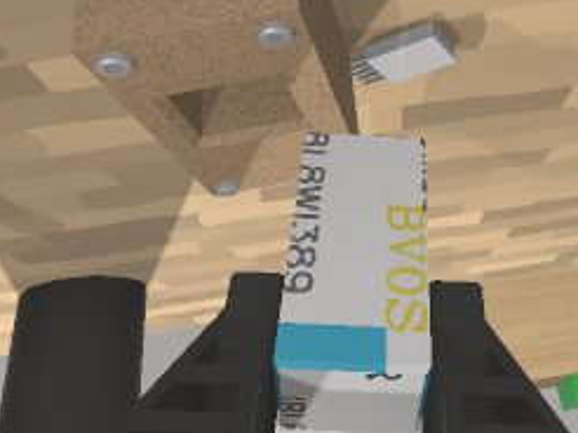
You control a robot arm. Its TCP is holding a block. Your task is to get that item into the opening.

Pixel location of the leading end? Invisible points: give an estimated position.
(363, 169)
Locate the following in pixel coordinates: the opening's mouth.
(238, 114)
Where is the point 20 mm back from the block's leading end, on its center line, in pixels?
(357, 266)
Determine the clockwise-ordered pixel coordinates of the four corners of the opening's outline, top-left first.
(162, 101), (280, 78), (305, 126), (201, 145)
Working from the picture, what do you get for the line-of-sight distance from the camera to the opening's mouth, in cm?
15.5 cm
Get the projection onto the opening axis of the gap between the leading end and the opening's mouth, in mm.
16.1
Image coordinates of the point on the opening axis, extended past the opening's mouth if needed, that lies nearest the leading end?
(239, 190)
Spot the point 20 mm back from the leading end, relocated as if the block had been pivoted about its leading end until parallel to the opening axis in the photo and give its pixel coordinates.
(377, 277)
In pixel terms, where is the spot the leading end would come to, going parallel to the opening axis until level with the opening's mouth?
(353, 94)
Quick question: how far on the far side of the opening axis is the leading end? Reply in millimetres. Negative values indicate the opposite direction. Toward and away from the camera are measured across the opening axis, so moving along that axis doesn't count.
-3.8
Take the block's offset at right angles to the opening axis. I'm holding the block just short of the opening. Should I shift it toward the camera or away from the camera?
I should shift it away from the camera.
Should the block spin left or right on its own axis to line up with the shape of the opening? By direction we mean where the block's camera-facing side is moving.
left
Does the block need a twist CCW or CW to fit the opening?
It needs an 11° twist CCW.
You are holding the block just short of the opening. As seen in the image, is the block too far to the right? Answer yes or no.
Yes
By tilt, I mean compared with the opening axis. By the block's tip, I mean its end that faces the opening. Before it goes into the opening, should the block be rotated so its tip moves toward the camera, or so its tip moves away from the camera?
It should be rotated so its tip moves toward the camera.
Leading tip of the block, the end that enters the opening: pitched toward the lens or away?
Away
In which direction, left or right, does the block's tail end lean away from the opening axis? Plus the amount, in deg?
10° left
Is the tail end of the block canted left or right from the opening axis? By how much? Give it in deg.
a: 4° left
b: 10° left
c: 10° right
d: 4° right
b
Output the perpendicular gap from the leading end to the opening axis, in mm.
24.7
